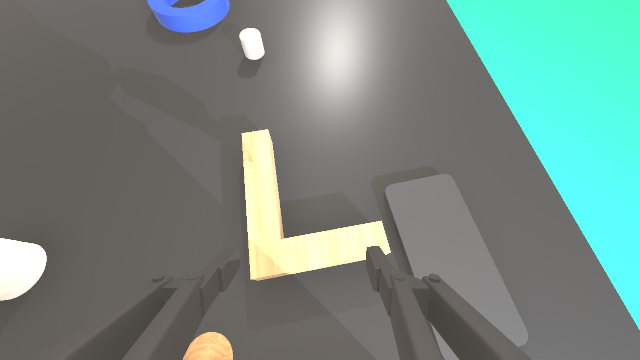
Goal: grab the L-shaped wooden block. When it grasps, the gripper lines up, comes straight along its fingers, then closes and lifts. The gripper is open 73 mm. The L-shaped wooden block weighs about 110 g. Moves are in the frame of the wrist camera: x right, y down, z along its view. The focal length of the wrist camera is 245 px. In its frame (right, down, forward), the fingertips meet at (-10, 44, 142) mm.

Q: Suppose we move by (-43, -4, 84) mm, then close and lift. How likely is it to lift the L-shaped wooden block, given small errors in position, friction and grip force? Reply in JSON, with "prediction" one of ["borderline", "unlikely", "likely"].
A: {"prediction": "borderline"}
